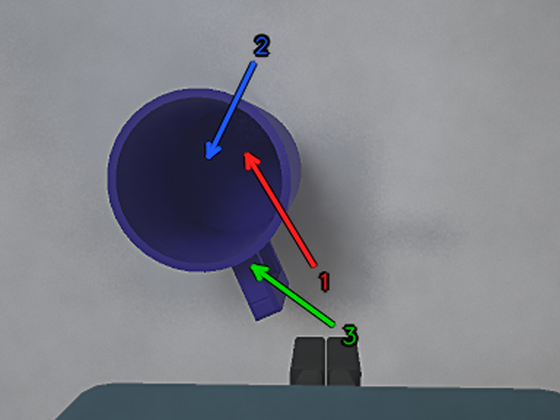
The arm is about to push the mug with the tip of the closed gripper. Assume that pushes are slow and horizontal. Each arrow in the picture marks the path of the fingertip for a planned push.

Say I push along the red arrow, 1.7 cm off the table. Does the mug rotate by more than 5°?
Yes
